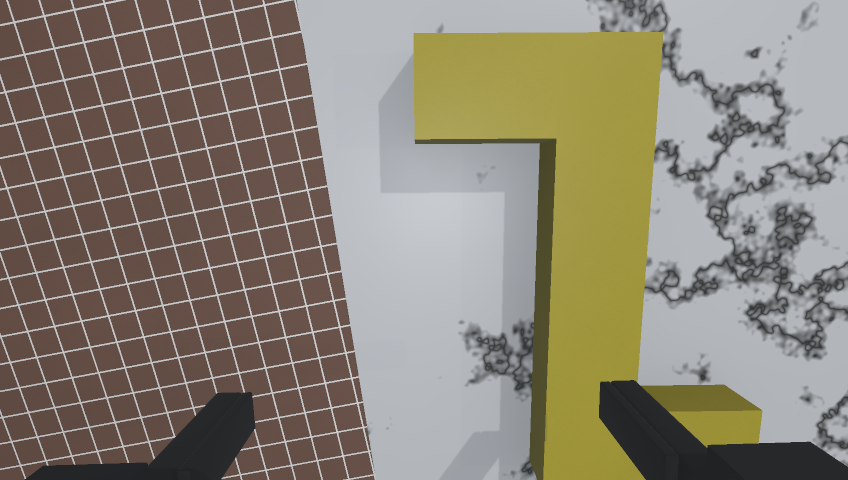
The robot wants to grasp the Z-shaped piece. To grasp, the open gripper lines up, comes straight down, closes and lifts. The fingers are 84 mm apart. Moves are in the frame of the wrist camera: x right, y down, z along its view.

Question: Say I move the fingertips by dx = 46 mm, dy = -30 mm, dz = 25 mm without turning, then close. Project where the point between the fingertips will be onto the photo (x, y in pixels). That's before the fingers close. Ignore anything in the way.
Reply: (578, 273)

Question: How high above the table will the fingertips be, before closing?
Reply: 8 mm

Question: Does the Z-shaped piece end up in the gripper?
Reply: Yes.

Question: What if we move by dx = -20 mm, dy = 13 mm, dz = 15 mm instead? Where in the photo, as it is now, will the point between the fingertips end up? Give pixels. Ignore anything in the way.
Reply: (356, 427)

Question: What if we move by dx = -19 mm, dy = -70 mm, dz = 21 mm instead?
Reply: (362, 137)

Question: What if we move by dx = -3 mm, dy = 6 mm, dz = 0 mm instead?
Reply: (413, 427)

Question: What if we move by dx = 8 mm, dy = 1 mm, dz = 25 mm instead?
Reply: (453, 374)

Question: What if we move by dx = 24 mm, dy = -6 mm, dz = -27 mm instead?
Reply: (561, 429)
